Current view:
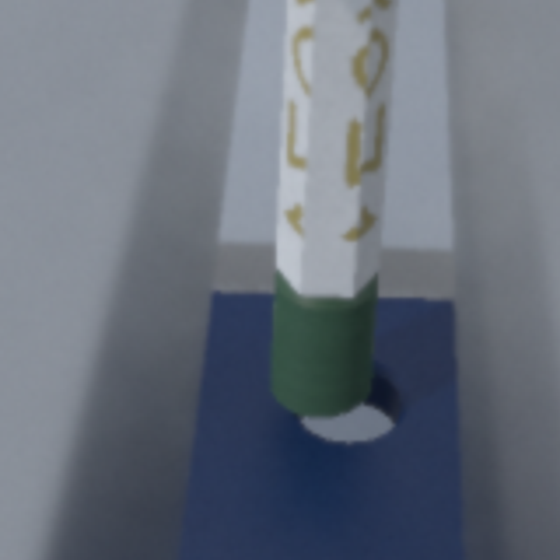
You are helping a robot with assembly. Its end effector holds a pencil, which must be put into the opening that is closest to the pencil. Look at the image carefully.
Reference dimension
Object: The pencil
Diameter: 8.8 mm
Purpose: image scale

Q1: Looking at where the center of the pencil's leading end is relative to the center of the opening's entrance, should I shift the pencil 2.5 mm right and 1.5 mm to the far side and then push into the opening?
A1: Yes. It's already straight, so go ahead.
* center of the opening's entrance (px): (349, 397)
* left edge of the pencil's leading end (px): (281, 389)
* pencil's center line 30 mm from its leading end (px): (337, 93)
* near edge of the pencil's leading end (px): (318, 418)
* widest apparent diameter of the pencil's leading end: 77 px
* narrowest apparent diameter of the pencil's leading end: 53 px
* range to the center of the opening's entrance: 16.7 cm
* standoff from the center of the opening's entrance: 1.8 mm
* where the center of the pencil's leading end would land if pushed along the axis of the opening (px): (319, 408)
